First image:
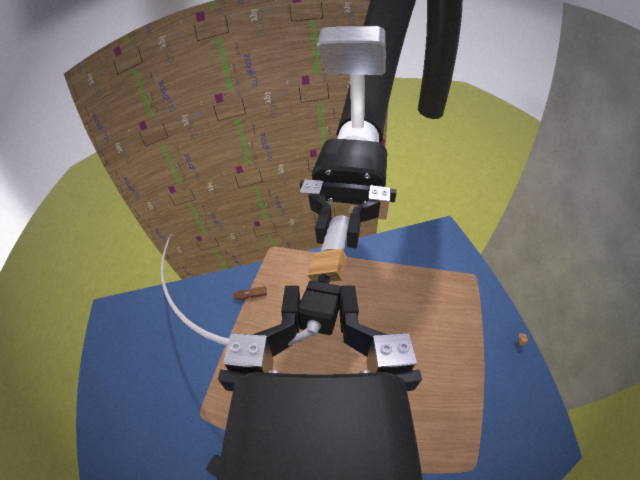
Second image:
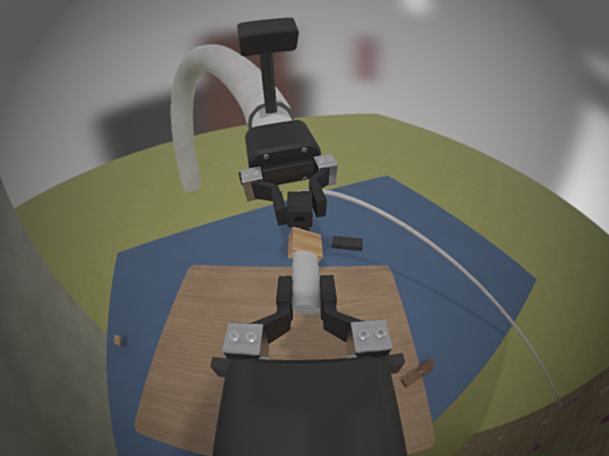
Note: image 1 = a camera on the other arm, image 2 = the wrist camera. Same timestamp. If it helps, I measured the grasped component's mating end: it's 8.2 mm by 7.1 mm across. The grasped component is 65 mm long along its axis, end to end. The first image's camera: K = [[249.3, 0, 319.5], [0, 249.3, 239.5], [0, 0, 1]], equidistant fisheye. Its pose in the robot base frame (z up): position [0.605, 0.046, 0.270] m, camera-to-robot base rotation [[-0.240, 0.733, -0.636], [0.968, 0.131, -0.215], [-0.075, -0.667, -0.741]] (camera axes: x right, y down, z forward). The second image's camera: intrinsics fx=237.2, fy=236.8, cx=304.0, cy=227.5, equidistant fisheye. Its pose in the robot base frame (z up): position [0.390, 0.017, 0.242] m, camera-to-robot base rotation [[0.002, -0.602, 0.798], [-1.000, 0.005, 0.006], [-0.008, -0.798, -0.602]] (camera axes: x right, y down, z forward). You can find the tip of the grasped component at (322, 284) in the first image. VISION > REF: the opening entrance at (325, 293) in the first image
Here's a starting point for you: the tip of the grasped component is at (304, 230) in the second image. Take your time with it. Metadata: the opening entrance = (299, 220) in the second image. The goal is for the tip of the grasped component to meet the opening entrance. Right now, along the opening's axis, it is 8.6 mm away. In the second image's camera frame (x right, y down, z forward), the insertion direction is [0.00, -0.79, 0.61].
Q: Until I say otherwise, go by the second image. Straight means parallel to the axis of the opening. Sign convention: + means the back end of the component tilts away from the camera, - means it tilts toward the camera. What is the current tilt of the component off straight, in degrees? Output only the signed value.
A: -10
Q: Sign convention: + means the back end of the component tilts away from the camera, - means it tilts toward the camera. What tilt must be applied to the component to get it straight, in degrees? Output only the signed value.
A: +10
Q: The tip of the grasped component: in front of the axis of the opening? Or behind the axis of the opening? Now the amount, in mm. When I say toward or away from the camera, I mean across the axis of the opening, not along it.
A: behind, 1 mm
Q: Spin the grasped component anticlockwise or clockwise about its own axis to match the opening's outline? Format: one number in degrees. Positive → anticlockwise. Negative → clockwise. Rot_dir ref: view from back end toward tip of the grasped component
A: 23
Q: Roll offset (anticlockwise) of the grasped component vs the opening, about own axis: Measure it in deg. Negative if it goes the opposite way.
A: -23
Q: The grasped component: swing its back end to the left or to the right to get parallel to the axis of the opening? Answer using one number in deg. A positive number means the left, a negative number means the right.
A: 1
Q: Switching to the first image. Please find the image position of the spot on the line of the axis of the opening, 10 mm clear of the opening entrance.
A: (328, 282)
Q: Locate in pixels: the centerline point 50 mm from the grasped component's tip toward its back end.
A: (337, 232)
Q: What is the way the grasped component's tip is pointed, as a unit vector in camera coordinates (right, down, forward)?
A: [-0.23, 0.67, -0.71]
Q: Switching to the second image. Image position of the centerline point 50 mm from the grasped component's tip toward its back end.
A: (306, 287)
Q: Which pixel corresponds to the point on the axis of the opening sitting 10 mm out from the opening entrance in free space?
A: (299, 230)
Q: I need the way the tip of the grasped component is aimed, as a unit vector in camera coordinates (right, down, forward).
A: [-0.02, -0.68, 0.74]
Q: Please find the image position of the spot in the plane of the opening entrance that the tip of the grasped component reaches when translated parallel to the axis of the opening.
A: (304, 220)
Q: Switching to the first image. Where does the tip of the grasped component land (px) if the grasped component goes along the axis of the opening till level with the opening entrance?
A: (319, 293)
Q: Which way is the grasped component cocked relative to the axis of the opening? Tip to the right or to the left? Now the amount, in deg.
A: right, 3°
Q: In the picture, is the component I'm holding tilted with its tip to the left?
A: No
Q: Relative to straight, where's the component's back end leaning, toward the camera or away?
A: It's leaning toward the camera.
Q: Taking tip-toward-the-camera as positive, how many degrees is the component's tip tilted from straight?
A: -9 degrees
